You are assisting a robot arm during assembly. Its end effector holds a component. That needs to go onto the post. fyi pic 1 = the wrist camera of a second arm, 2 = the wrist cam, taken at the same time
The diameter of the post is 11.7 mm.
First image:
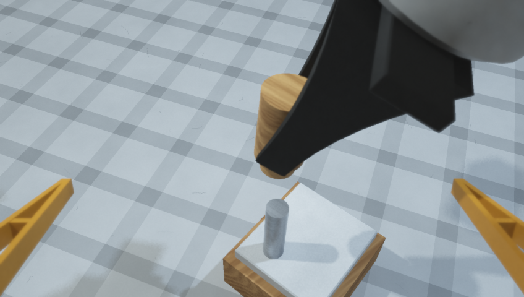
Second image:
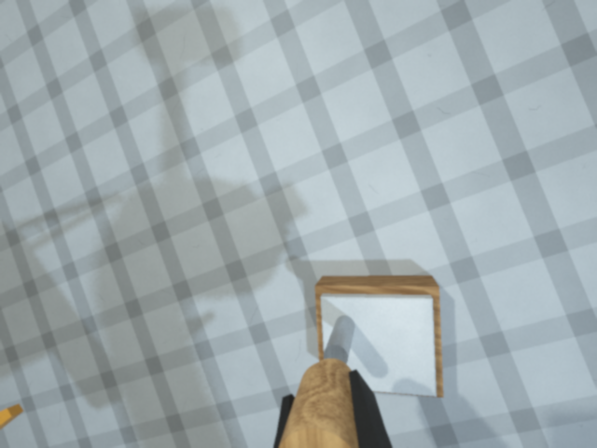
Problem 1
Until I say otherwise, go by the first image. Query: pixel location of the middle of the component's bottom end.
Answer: (277, 165)
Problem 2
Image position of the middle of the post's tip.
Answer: (277, 208)
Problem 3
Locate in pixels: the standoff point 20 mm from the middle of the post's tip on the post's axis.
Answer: (280, 183)
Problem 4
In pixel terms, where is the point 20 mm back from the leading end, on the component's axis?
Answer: (282, 134)
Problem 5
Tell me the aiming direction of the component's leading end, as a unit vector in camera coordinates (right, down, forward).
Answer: [-0.09, 0.68, 0.73]
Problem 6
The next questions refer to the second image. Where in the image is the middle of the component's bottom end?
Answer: (332, 378)
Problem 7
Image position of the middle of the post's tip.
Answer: (335, 356)
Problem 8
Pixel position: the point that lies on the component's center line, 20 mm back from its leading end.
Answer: (327, 411)
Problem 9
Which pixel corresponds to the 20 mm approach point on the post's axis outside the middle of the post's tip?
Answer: (329, 378)
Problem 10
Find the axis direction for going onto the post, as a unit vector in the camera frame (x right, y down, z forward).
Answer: [0.25, -0.06, 0.97]
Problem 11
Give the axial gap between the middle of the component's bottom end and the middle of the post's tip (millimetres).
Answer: 27
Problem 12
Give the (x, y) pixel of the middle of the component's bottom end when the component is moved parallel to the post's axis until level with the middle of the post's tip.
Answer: (341, 348)
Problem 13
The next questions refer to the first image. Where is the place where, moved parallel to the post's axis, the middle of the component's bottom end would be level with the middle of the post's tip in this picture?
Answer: (274, 200)
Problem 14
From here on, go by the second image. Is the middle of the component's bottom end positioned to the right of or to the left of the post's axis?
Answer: right
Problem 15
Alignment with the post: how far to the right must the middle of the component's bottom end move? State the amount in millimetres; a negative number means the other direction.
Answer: -1
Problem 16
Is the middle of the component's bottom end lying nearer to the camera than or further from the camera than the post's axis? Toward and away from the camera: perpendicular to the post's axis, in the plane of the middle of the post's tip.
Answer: nearer
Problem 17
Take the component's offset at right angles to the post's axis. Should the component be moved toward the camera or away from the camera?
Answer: away from the camera
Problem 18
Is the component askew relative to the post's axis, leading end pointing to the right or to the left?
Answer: left
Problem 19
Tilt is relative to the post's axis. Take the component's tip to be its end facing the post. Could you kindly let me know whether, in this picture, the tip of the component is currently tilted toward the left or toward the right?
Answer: The tip is tilted toward the left.
